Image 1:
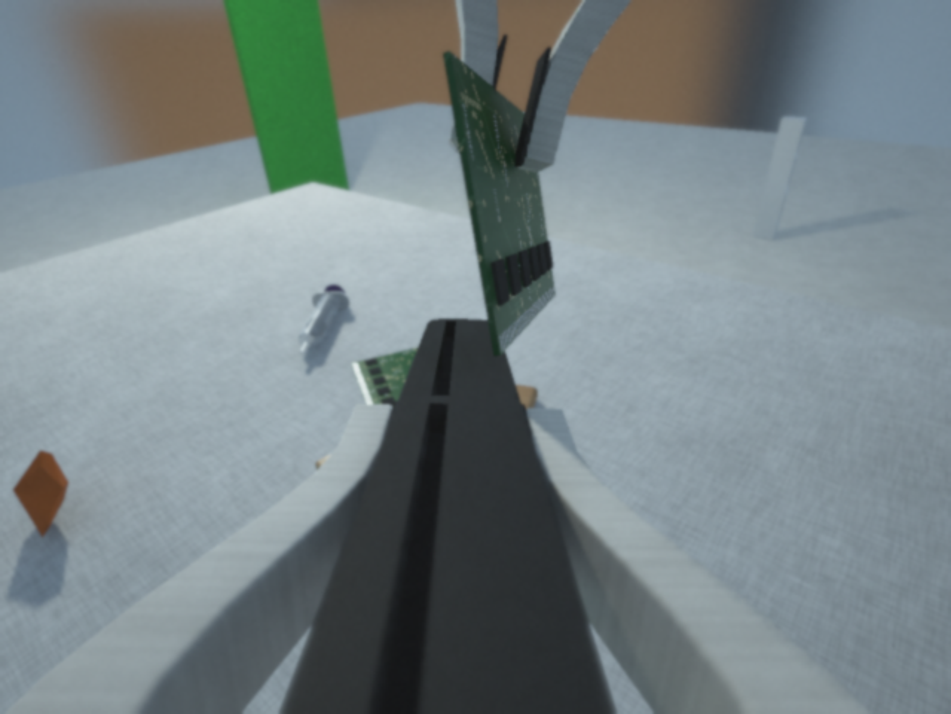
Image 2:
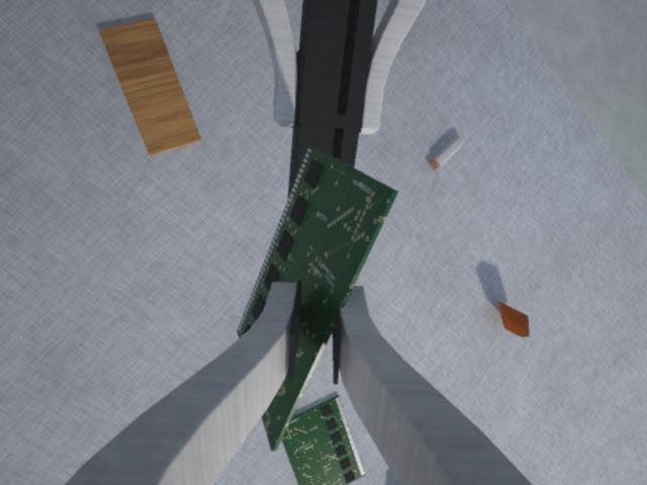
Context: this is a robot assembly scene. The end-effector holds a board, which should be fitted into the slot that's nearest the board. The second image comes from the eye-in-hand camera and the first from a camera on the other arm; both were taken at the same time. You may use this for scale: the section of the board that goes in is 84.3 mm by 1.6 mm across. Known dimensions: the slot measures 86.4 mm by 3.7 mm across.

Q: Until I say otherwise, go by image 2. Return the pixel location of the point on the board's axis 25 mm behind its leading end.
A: [290, 274]
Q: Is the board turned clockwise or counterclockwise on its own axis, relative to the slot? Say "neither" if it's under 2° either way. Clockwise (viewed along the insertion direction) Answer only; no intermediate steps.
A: clockwise
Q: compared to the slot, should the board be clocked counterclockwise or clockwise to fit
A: counterclockwise
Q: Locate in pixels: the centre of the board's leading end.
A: [272, 244]
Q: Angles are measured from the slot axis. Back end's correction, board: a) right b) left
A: b
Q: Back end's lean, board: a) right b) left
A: a
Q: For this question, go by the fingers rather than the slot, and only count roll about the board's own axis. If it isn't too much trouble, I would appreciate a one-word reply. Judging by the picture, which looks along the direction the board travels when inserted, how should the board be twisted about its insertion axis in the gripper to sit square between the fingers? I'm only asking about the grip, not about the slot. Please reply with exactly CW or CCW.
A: CCW
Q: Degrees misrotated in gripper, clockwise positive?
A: +22°
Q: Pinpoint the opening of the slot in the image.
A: [327, 231]
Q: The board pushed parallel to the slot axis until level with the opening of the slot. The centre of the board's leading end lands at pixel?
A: [271, 237]
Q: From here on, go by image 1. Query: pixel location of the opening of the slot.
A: [447, 347]
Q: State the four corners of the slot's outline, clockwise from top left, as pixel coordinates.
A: [445, 320], [456, 320], [449, 395], [430, 395]
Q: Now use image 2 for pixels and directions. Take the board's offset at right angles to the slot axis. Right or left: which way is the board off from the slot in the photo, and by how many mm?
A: Left, 24 mm
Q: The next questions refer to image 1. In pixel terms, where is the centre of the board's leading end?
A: [532, 318]
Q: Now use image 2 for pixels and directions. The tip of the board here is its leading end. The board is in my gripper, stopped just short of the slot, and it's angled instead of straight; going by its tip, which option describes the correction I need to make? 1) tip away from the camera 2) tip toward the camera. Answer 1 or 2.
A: 1
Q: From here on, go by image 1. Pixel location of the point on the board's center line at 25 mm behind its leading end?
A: [519, 229]
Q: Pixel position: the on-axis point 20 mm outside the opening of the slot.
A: [448, 275]
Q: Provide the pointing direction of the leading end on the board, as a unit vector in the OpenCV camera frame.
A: [0.17, 0.96, 0.21]
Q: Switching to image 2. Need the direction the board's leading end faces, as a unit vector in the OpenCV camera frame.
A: [-0.37, -0.40, 0.84]
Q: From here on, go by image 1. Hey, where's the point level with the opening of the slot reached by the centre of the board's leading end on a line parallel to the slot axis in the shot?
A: [531, 347]
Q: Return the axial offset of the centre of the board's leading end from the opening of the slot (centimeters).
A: 0.8
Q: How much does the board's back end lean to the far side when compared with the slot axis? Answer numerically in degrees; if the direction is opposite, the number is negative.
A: 1
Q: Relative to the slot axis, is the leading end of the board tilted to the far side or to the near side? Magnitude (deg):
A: 1° to the near side
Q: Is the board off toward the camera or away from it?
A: away
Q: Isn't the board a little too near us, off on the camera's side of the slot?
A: No
